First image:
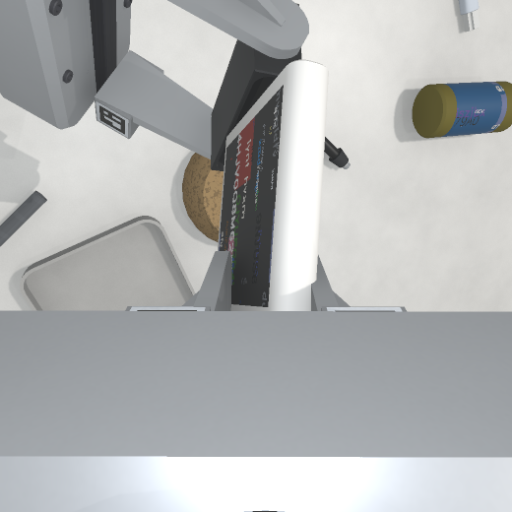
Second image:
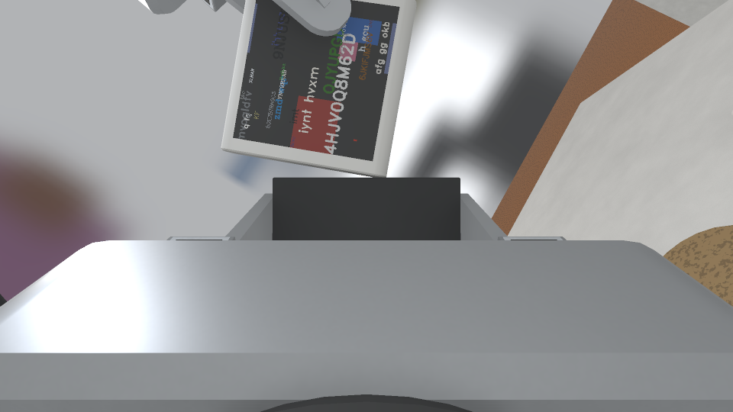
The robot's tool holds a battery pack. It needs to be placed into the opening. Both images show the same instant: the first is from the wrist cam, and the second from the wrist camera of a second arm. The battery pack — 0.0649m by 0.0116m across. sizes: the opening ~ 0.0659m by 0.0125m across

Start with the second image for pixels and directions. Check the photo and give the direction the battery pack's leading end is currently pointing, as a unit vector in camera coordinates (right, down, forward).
[-0.17, 0.98, 0.02]
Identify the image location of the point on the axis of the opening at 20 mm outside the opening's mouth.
(366, 128)
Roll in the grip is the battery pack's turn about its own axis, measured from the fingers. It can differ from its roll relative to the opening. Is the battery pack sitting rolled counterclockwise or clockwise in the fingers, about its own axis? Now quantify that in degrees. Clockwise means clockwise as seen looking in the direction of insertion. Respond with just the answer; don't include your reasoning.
clockwise, 21°
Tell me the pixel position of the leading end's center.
(303, 164)
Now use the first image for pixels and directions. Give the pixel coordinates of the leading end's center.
(268, 110)
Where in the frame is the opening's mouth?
(248, 133)
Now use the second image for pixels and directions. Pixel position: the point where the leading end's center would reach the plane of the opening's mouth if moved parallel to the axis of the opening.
(303, 179)
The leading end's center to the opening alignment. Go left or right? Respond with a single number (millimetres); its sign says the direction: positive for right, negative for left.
24.3
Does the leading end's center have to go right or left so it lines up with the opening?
right
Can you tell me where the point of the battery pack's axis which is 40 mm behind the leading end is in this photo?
(321, 62)
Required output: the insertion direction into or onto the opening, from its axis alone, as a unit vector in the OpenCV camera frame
[0.00, 1.00, -0.02]
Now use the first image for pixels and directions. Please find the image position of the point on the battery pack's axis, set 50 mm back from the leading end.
(257, 267)
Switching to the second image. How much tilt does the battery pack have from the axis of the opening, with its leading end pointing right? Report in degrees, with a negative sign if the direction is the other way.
-10
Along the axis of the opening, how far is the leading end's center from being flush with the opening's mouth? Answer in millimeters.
5.7 mm
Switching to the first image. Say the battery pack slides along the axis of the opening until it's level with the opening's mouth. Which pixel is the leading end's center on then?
(268, 94)
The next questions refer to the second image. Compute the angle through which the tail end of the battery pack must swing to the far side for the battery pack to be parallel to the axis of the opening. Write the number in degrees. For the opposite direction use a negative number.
3
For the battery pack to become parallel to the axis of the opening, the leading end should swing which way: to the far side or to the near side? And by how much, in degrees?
near side, 3°
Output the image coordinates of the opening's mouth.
(366, 179)
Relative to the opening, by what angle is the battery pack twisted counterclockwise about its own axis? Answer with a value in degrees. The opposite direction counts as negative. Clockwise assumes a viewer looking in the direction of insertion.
-3
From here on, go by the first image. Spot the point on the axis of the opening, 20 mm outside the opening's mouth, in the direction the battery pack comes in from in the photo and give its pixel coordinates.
(249, 183)
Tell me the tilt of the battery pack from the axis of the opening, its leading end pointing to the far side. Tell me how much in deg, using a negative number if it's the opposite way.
-9
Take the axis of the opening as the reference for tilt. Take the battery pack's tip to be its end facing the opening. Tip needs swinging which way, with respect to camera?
Away from the camera.
